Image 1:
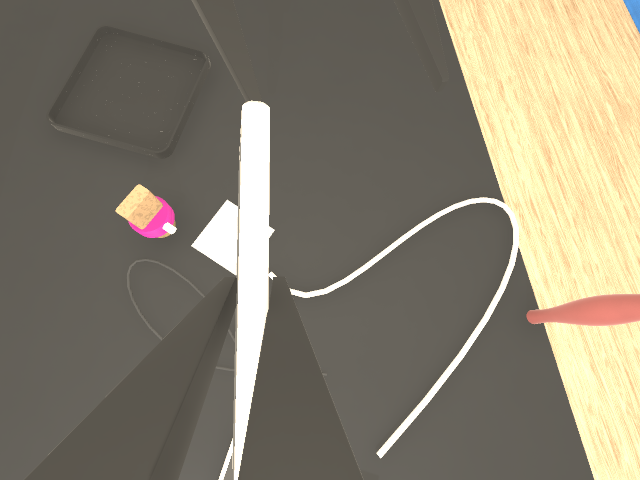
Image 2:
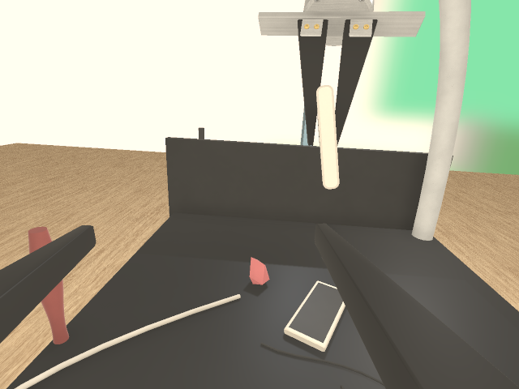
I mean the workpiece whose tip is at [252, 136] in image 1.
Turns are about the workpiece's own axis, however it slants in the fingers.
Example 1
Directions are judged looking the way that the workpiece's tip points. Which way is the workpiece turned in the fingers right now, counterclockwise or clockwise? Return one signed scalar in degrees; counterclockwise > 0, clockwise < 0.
-10.7
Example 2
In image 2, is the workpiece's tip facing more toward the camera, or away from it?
toward
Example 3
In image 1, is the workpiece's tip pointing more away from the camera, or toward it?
away
